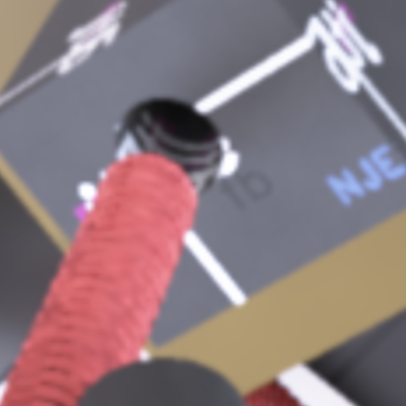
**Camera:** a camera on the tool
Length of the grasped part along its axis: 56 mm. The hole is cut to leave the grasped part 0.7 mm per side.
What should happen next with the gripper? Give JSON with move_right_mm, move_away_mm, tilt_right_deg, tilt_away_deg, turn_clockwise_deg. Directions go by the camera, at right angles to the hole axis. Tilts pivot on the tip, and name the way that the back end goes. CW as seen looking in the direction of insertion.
{"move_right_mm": 0.0, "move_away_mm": 0.0, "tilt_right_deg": 0, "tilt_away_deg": 0, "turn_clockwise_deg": 0}
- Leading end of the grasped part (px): (150, 194)
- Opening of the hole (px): (169, 148)
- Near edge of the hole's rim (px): (189, 103)
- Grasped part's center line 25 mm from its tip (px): (72, 374)
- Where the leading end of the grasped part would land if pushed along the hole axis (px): (170, 147)
